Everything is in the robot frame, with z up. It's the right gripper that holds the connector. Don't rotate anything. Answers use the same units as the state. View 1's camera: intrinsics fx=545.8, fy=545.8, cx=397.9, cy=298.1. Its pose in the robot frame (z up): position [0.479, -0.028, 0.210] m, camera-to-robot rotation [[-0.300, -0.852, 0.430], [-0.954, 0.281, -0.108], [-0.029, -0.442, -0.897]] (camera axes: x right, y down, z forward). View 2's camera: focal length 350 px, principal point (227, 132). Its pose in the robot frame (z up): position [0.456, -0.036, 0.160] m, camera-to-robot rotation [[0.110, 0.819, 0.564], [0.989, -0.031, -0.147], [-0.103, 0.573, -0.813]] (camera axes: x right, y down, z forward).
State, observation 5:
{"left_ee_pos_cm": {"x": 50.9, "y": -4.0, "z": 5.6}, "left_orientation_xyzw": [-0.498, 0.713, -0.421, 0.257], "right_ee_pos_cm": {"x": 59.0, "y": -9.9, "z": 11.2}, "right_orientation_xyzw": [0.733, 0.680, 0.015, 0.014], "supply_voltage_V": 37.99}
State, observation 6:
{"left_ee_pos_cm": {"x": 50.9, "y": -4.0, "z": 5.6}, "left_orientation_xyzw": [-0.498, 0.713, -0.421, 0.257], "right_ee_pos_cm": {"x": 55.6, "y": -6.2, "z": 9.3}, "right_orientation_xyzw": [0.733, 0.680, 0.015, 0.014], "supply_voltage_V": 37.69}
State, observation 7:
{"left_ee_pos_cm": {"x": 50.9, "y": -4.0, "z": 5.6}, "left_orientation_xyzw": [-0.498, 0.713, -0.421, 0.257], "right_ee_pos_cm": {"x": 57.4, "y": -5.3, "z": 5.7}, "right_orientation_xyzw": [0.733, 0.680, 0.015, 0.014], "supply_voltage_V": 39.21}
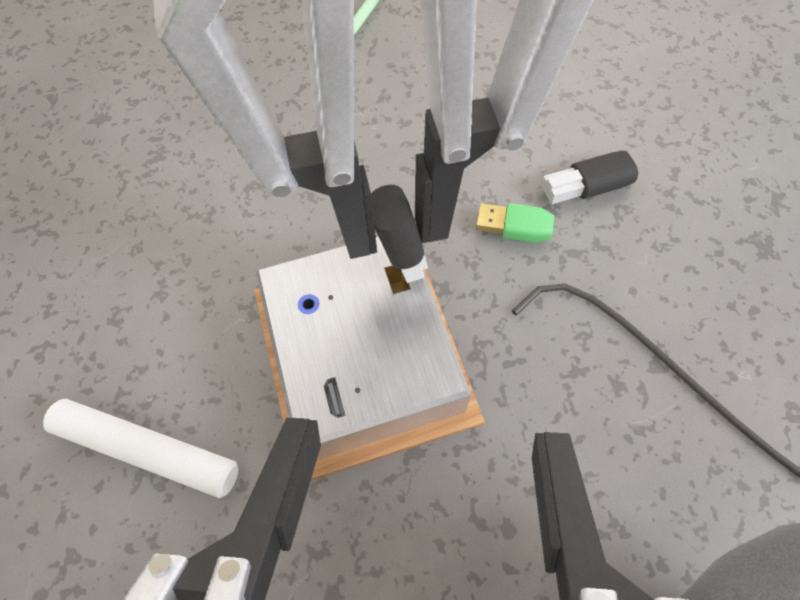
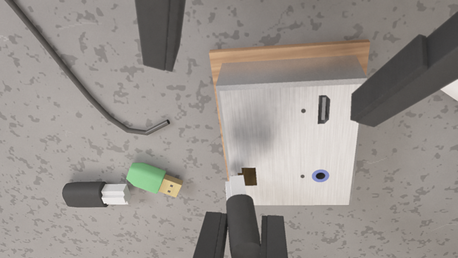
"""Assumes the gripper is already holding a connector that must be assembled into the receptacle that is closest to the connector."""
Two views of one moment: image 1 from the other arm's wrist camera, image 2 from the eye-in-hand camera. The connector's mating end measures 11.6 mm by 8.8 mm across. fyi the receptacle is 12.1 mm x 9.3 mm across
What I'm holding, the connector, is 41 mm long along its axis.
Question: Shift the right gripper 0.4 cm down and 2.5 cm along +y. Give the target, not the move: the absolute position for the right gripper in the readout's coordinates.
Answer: {"x": 57.4, "y": -2.8, "z": 5.3}

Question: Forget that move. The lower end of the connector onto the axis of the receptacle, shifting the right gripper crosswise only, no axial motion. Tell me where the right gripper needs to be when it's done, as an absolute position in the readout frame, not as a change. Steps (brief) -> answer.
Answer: Now at {"x": 57.4, "y": -5.3, "z": 5.7}
Move by {"x": 0.0, "y": 0.6, "z": 0.0}
x: 57.4 + 0.0 = 57.4
y: -5.3 + 0.6 = -4.7
z: 5.7 + 0.0 = 5.7
=> {"x": 57.4, "y": -4.7, "z": 5.7}
